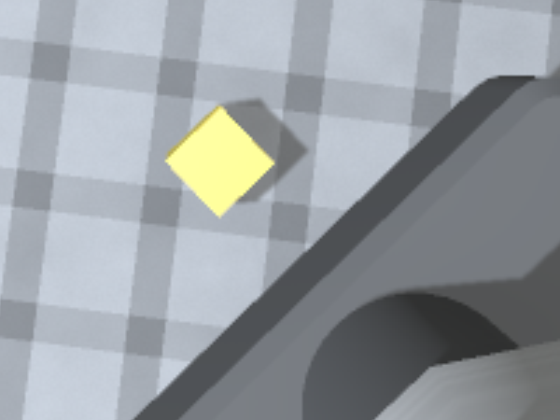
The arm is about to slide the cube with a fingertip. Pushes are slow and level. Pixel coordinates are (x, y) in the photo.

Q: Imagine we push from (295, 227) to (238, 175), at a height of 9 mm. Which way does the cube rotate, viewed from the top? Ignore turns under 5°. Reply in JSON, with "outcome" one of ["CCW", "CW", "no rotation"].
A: {"outcome": "no rotation"}
